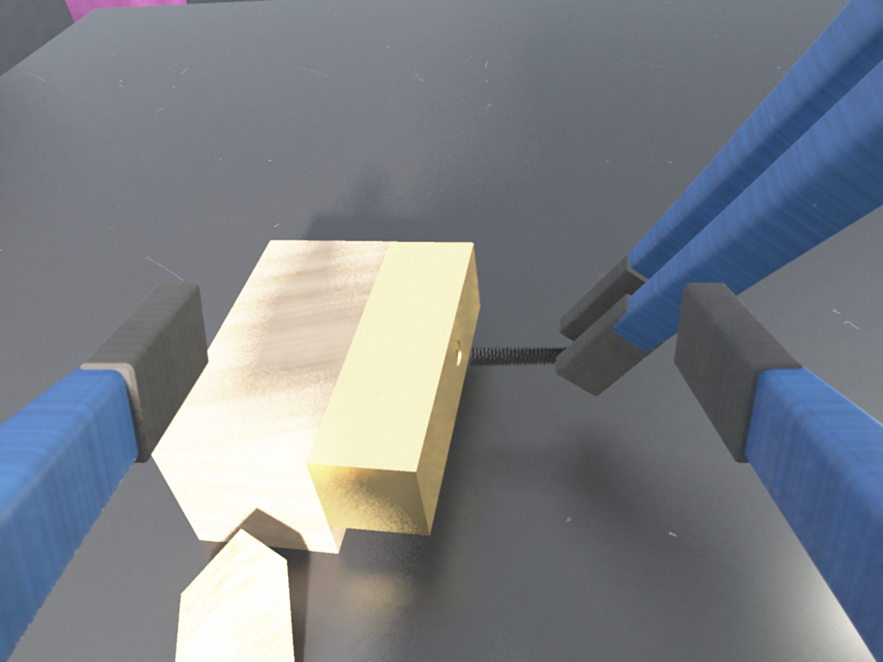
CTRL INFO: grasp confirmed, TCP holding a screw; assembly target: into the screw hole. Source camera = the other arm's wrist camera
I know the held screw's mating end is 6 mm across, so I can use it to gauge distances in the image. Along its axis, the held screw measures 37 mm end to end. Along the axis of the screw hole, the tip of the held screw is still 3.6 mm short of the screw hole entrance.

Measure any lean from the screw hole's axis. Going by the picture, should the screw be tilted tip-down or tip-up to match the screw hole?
tip-up

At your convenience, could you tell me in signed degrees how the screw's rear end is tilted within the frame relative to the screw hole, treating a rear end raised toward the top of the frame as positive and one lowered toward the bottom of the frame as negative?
+3°

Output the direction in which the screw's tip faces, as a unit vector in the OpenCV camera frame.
[-0.99, 0.02, 0.15]

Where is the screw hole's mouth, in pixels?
(458, 353)

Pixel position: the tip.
(471, 357)

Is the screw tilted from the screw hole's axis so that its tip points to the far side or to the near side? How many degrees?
near side, 3 deg

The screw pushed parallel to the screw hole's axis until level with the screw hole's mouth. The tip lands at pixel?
(458, 356)
